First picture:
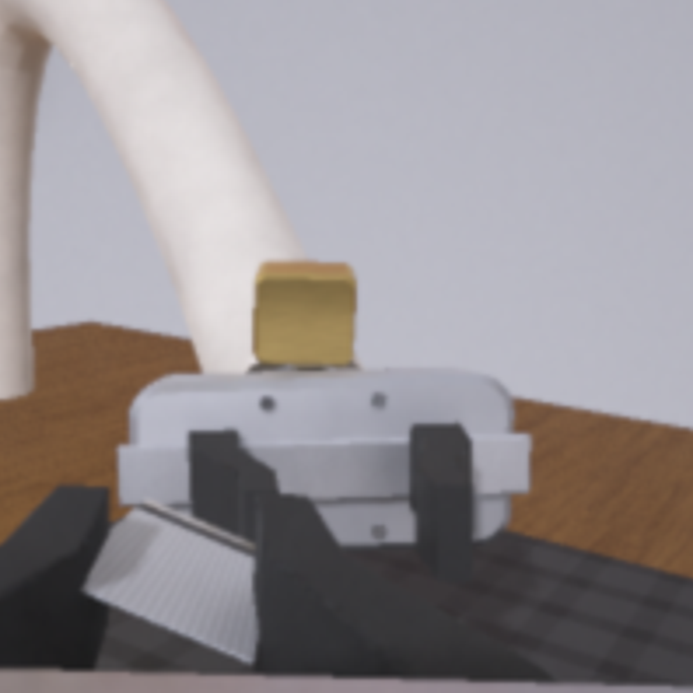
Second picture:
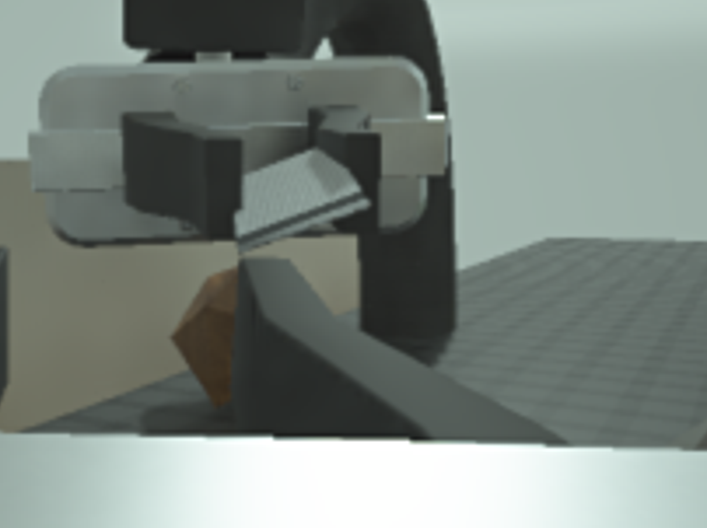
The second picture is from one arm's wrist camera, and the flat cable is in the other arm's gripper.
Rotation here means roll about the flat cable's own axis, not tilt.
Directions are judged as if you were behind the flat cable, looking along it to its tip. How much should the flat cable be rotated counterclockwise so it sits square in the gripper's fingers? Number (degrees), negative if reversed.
20
